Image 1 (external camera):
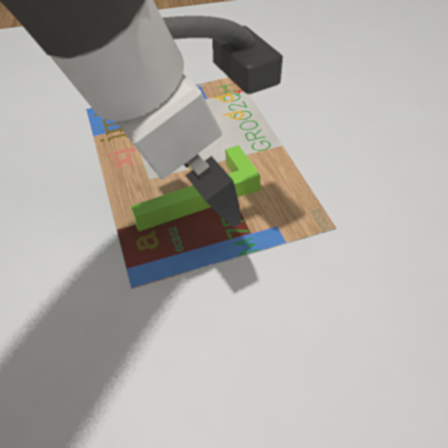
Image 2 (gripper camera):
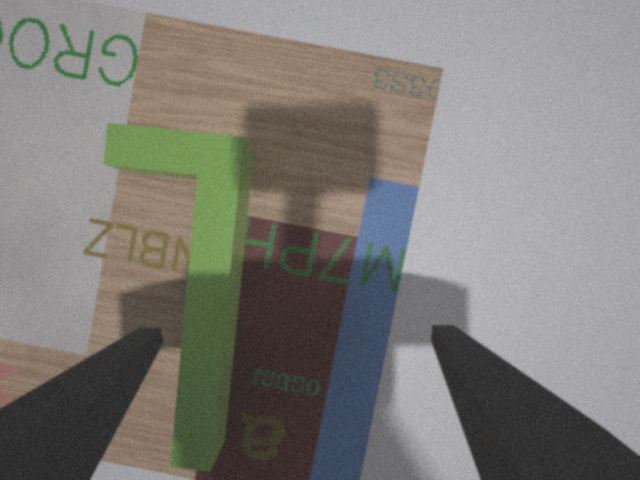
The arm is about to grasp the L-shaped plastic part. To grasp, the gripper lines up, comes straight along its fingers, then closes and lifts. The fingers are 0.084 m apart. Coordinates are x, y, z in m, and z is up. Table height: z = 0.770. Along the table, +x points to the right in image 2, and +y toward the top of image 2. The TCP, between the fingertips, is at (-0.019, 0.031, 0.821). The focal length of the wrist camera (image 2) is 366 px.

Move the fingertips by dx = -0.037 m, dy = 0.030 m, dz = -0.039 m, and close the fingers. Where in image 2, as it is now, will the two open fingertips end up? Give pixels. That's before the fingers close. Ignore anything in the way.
(115, 234) and (316, 232)

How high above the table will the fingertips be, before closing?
0.013 m

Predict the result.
It's held firmly, and lifts cleanly.
